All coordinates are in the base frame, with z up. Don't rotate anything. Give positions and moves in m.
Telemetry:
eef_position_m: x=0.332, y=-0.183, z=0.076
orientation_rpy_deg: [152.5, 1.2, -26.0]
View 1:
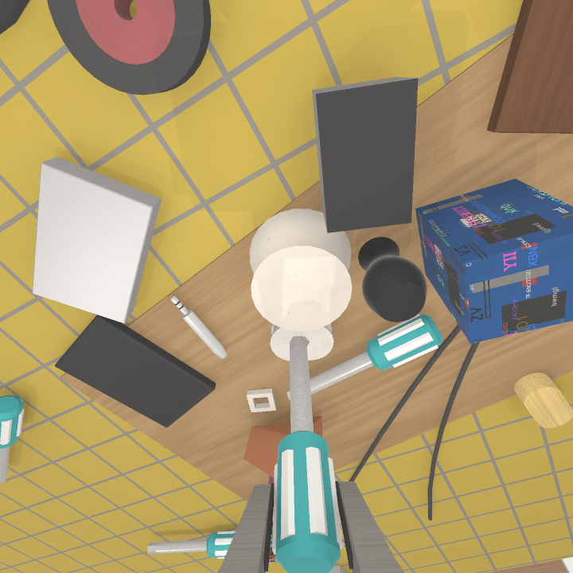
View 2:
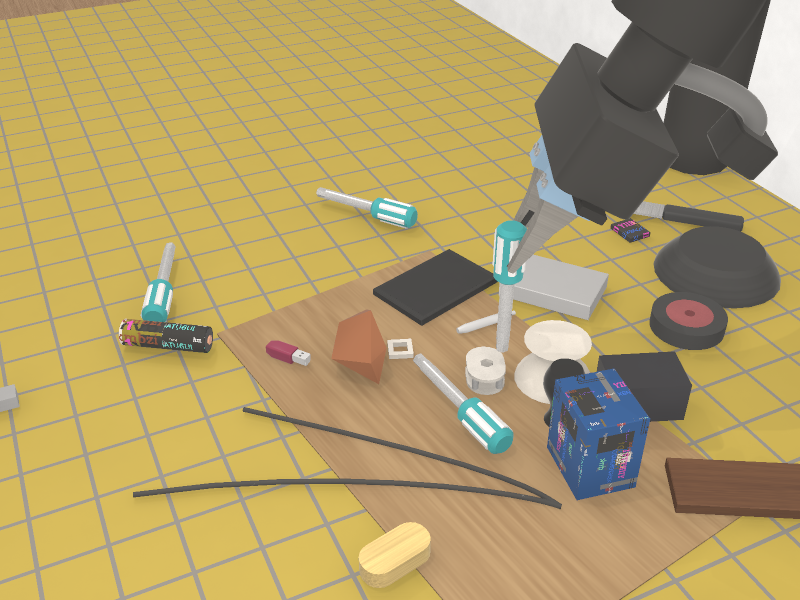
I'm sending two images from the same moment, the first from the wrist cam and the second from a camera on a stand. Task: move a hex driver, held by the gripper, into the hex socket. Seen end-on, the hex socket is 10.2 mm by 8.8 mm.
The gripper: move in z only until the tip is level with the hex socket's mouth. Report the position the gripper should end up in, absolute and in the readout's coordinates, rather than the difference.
x=0.332, y=-0.183, z=0.064
